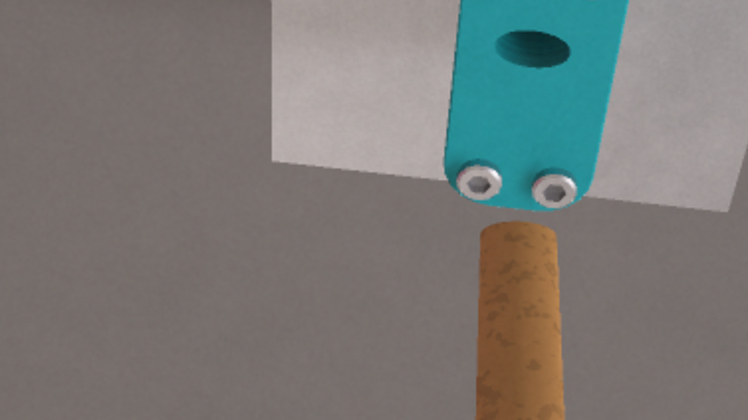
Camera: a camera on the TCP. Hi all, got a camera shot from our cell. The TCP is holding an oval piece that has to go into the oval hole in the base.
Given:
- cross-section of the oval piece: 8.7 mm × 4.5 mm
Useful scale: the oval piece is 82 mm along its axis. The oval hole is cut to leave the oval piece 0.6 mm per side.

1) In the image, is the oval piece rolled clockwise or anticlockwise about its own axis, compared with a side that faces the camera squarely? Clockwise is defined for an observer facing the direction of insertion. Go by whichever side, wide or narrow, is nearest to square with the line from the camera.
Clockwise
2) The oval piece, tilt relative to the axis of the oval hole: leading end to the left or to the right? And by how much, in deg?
2° left
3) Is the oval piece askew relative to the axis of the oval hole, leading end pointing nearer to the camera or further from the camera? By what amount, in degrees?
0°
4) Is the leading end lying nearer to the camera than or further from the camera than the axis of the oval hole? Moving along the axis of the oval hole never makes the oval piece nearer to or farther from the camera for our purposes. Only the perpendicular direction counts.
Further
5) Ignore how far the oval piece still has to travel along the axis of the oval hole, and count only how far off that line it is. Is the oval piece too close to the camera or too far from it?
Too far
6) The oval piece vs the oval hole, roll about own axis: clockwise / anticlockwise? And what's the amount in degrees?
3° anticlockwise
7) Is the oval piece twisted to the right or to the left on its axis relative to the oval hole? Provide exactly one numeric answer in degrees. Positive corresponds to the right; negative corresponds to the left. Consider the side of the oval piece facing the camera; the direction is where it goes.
-3
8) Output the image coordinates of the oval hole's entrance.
x=532, y=49
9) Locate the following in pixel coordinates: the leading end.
x=518, y=236
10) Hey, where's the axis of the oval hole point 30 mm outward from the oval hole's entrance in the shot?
x=525, y=197
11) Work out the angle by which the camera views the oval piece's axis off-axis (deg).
42
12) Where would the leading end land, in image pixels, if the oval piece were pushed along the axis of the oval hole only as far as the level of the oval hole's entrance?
x=526, y=77
